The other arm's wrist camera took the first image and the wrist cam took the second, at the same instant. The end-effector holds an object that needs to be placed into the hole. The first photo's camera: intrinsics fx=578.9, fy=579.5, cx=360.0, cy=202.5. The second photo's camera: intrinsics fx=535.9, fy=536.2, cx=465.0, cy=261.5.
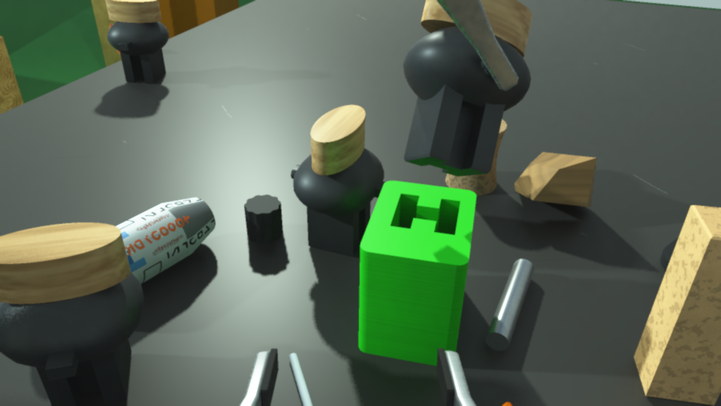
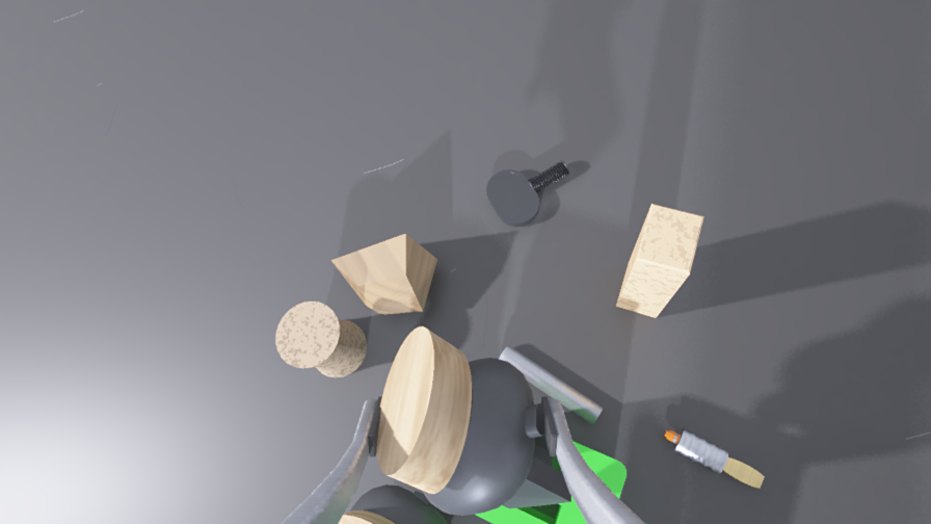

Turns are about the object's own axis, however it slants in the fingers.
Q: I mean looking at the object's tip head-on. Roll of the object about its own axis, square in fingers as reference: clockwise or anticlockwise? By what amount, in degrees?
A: Anticlockwise, 8°
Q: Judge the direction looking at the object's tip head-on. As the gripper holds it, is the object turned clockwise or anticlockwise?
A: Anticlockwise
